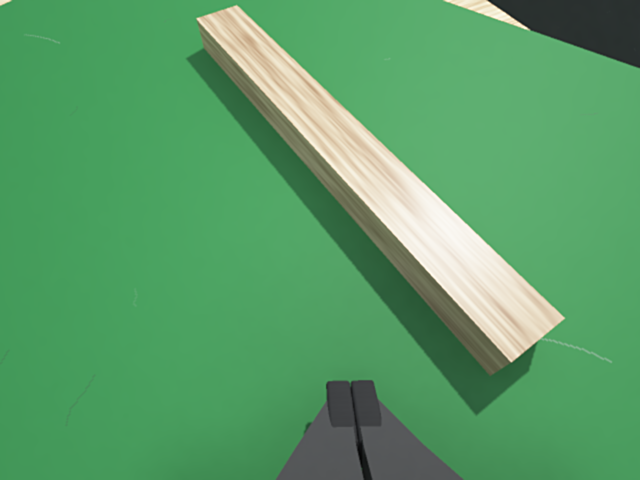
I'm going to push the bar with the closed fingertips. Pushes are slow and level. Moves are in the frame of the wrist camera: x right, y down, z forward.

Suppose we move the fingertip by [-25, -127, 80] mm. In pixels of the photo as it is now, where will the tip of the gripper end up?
[285, 69]

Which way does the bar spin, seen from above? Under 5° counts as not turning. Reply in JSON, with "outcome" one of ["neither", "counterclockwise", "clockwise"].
{"outcome": "clockwise"}
